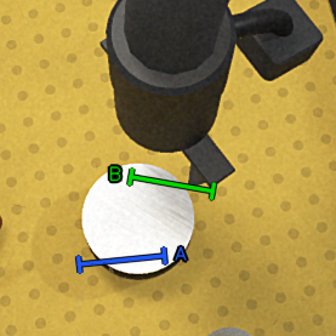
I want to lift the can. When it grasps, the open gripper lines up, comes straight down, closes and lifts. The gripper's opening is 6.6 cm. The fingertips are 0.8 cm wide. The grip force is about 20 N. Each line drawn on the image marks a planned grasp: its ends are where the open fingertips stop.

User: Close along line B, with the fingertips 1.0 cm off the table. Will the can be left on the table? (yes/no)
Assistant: yes
